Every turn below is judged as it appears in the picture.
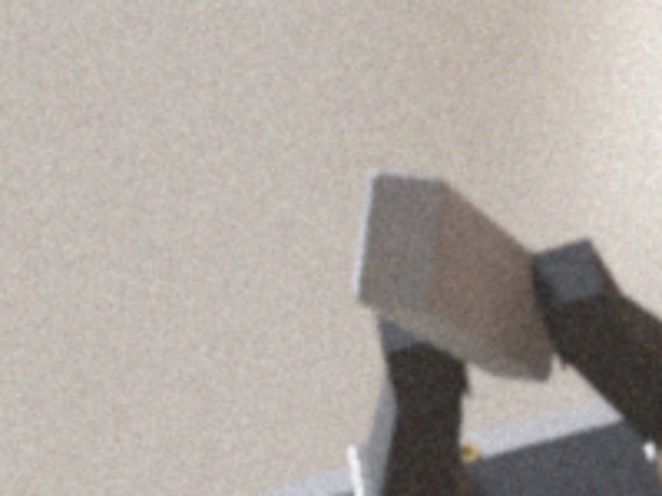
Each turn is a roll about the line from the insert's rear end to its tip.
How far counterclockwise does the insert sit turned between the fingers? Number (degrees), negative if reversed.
-22.6
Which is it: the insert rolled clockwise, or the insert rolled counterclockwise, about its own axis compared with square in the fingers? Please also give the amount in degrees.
Clockwise, 22.6 degrees
